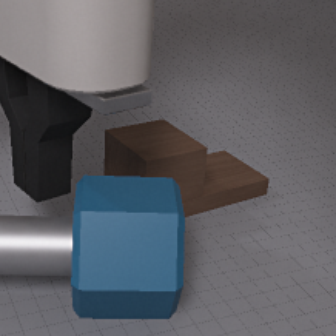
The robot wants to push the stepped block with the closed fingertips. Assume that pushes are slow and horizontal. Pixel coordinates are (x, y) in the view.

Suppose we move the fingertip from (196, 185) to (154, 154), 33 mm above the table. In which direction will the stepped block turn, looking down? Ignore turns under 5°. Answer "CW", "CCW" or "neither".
CW

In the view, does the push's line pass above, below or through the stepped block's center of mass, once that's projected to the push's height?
Below it

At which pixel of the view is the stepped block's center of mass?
(169, 173)

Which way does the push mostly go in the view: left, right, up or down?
left
